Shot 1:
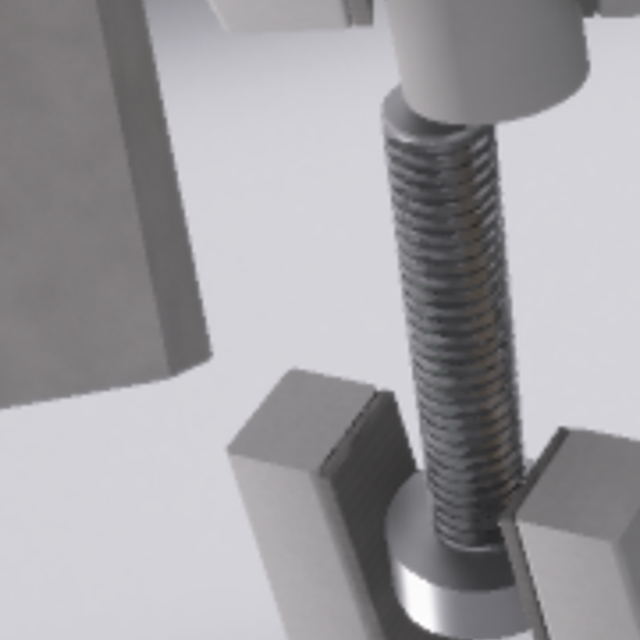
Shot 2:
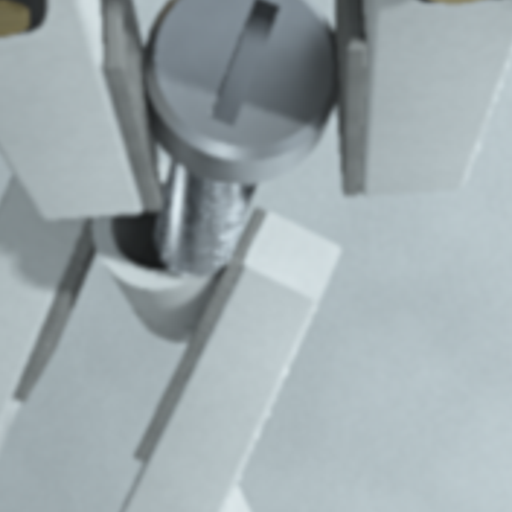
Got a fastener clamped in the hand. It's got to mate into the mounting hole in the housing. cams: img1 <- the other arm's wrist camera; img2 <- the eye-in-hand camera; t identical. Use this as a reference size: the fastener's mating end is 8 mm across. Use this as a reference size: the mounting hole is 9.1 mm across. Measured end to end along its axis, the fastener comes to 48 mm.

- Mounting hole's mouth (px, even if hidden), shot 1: (496, 78)
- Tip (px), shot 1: (436, 104)
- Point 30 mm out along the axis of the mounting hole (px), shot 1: (554, 433)
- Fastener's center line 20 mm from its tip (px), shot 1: (459, 320)
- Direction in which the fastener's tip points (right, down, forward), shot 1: [-0.05, -0.74, -0.67]
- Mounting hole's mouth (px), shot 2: (156, 225)
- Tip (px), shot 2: (194, 241)
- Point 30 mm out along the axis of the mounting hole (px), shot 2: (129, 161)
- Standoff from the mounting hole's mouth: 1.4 mm
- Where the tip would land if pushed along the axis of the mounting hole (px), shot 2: (195, 243)
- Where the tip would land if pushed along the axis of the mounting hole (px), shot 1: (433, 86)

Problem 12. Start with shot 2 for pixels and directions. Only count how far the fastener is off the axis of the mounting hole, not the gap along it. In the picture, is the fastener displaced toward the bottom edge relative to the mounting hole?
Yes

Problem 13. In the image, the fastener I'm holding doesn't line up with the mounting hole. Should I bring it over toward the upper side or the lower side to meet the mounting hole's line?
upper

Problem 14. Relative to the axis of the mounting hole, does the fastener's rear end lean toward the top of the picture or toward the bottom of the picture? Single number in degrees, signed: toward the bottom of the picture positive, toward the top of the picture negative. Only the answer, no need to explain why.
-6.4

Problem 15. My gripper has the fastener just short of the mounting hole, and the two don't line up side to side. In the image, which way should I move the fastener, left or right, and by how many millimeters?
Left, 3.9 mm

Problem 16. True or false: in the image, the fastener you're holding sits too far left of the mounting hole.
False
